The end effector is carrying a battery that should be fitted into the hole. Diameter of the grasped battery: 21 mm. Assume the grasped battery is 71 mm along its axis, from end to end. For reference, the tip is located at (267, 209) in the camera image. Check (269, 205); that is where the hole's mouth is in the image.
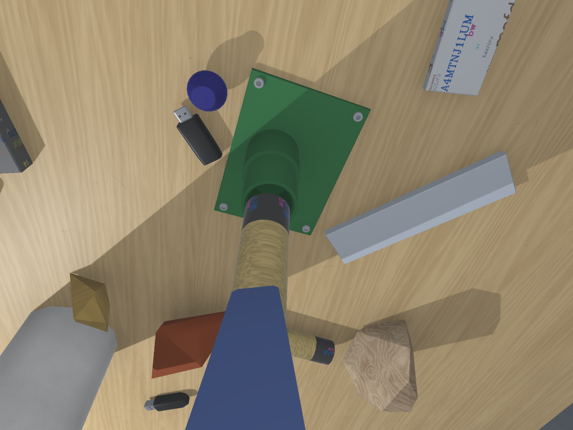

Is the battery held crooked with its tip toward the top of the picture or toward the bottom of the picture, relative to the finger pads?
up
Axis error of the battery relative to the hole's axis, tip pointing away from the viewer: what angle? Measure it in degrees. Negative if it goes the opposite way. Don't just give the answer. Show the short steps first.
If it were straight, the battery would be seen about 35° from end-on
It's seen about 41° from end-on
Its back end leans 41 - 35 = 6° away from the viewer, so its tip points toward the viewer
=> -6
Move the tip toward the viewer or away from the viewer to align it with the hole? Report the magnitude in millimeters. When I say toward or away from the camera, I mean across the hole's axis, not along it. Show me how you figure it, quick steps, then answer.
Tip at (267, 209), hole at (269, 205)
Gap along the axis ≈ 2.4 mm
Pushed straight in, it lands at (267, 207)
Its miss has a component of 1.8 px away from the viewer
Scale that way ≈ 1.73 px/mm
Offset = 1.8 / 1.73 = 1.0 mm
=> toward, 1.0 mm
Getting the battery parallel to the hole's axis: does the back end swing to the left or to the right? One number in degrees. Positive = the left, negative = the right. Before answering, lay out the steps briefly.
Tip at (267, 209)
30 mm back along its center line: (262, 257)
If it were straight, that would be at (264, 252)
The difference has a component of 1.6 px to the left
At about 2.46 px/mm, that's 1.6 / 2.46 = 0.7 mm
Its back end leans asin(0.7 / 30) = 1° that way, so its tip points to the right
=> -1
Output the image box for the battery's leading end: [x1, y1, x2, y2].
[245, 192, 289, 226]
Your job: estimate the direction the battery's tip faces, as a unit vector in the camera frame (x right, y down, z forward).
[0.02, -0.67, 0.74]
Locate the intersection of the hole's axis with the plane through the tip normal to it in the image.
(269, 208)
